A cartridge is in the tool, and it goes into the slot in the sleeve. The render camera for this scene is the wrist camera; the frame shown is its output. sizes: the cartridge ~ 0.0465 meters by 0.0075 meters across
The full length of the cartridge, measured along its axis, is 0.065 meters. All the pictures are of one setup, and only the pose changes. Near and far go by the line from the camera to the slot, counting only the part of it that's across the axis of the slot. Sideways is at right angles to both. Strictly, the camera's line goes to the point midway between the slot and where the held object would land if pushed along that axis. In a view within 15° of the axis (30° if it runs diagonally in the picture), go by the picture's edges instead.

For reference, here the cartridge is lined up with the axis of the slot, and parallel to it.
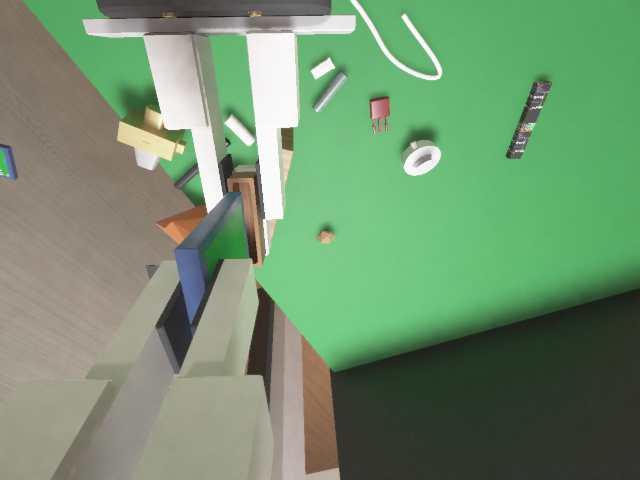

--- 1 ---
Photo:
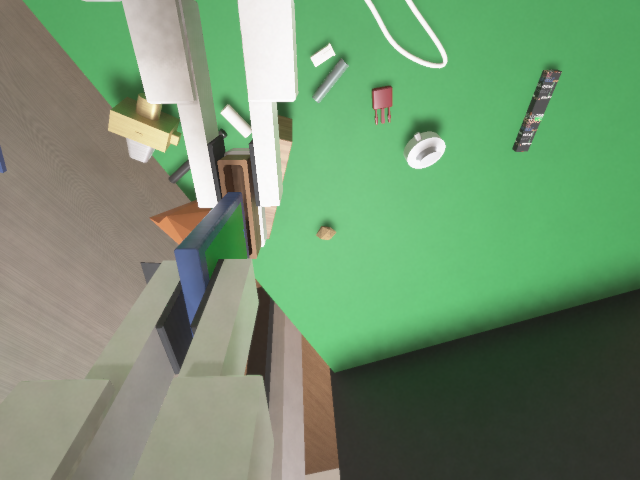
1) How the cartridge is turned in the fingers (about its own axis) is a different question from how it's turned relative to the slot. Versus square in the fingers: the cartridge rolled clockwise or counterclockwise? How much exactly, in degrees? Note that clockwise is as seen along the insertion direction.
0°
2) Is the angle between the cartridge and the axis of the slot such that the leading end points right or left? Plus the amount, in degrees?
0°
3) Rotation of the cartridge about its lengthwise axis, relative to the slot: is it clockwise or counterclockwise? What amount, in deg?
0°
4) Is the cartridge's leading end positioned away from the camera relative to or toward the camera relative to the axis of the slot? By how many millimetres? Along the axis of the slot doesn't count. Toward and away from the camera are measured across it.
away, 9 mm
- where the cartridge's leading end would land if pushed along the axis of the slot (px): (241, 233)
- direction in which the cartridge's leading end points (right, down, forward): [-0.02, -0.40, 0.92]

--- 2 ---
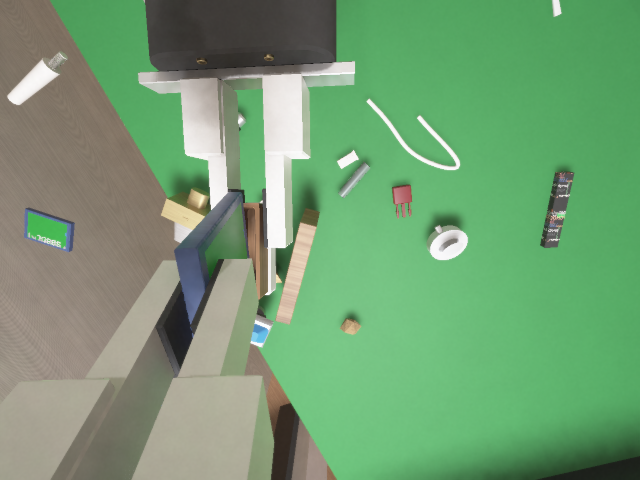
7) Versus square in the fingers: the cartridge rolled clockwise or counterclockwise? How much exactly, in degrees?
0°
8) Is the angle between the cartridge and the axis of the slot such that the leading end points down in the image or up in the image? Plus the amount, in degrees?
up, 22°
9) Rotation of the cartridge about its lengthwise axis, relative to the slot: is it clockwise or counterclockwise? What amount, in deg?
0°
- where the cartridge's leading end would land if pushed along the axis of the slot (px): (246, 235)
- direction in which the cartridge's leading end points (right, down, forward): [-0.02, -0.40, 0.92]

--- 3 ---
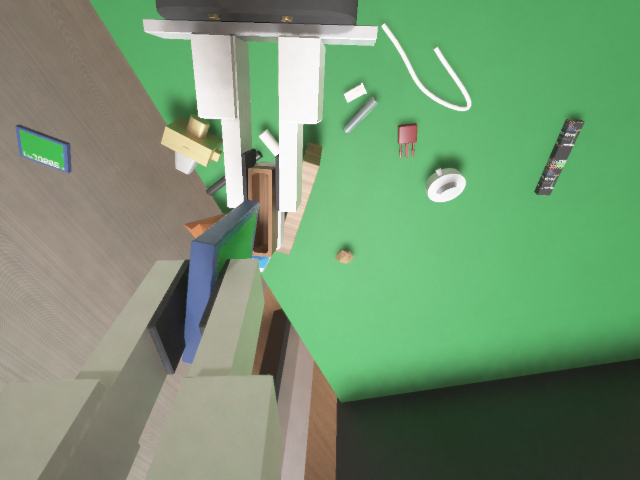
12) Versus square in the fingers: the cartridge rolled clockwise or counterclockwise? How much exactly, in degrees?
clockwise, 12°
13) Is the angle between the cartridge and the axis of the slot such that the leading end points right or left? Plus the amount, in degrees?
left, 3°
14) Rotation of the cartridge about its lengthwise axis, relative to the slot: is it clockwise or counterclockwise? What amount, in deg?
clockwise, 8°
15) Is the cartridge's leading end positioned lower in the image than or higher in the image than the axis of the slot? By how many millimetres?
lower, 9 mm
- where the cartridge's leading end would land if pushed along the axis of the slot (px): (260, 229)
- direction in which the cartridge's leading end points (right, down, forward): [0.03, -0.31, 0.95]

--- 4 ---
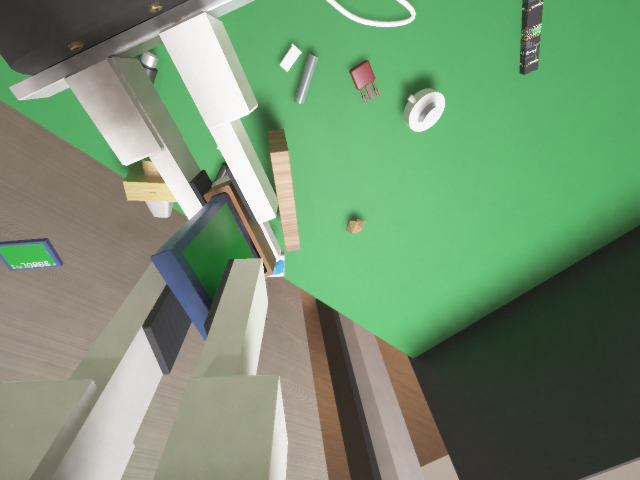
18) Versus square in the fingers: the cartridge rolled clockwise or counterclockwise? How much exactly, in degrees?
counterclockwise, 20°
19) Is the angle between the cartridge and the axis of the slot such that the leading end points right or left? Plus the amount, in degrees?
0°
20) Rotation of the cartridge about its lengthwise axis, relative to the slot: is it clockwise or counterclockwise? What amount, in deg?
0°
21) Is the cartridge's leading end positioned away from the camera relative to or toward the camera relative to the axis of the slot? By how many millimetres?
0 mm
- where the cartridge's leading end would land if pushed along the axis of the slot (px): (239, 235)
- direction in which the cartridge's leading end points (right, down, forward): [-0.01, -0.40, 0.92]

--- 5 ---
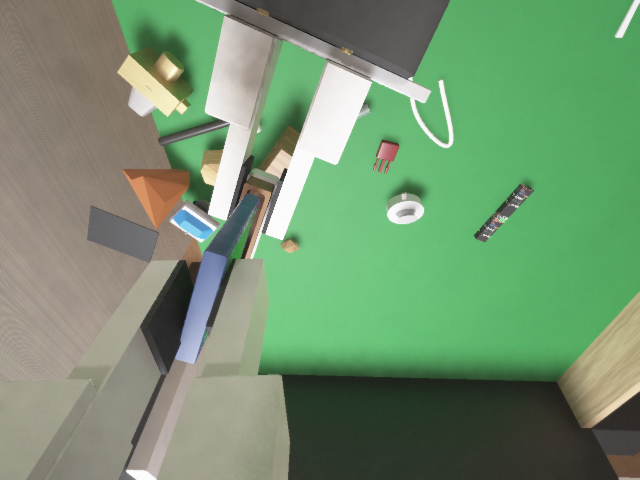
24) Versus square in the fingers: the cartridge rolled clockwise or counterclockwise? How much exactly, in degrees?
clockwise, 22°
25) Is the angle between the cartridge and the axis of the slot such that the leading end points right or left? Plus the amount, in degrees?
0°
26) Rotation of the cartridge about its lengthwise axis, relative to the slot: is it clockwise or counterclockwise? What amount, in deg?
0°
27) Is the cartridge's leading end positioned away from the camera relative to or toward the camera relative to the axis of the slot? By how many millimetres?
0 mm
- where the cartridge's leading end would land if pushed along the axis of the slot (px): (242, 231)
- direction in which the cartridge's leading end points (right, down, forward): [-0.02, -0.40, 0.92]

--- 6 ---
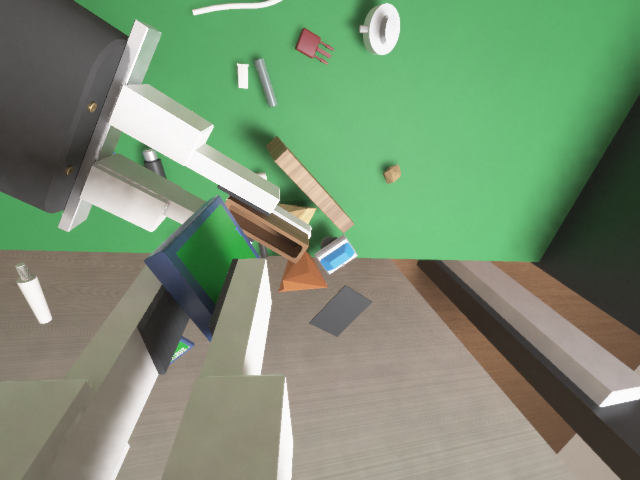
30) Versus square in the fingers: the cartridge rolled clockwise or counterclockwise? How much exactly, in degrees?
counterclockwise, 26°
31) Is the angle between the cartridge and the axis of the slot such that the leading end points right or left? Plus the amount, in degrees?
0°
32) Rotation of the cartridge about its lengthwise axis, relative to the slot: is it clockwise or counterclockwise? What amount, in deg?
clockwise, 29°
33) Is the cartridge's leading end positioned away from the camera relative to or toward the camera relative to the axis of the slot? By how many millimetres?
0 mm
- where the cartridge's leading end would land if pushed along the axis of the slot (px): (245, 223)
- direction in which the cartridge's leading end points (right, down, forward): [-0.02, -0.39, 0.92]
